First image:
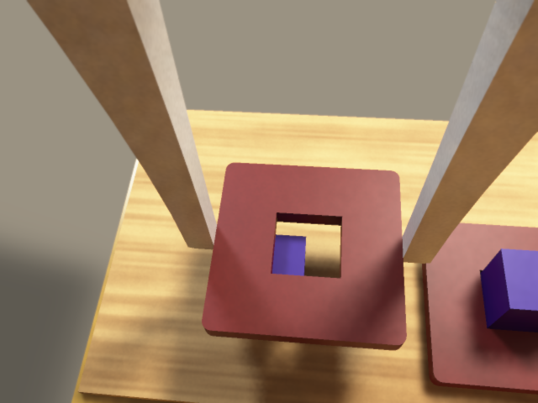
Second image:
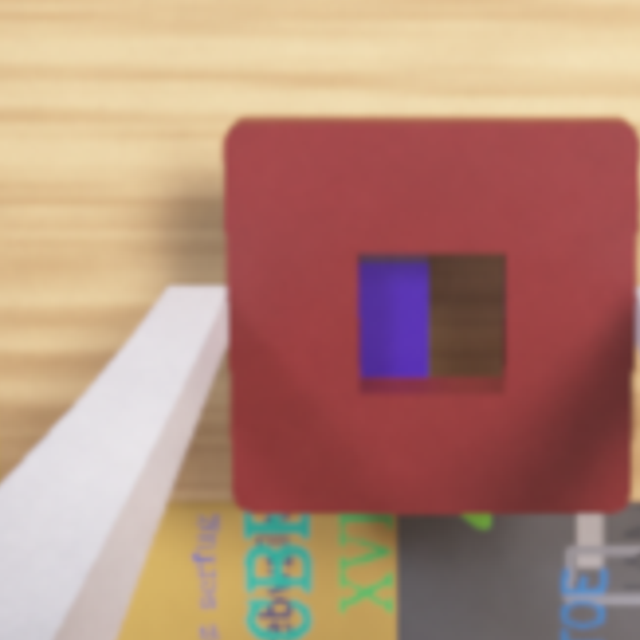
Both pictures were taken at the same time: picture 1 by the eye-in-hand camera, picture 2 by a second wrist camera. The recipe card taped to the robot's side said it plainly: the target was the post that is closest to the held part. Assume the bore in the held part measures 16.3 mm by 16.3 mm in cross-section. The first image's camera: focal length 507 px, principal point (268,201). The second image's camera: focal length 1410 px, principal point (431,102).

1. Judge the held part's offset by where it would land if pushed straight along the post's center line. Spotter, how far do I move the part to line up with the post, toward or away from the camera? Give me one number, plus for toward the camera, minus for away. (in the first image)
+1.9 mm

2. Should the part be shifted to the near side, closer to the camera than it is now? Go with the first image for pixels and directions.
Yes

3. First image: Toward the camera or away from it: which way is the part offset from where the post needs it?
Away

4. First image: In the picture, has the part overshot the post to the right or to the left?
It has overshot to the right.

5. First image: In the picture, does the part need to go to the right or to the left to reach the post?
It needs to go to the left.
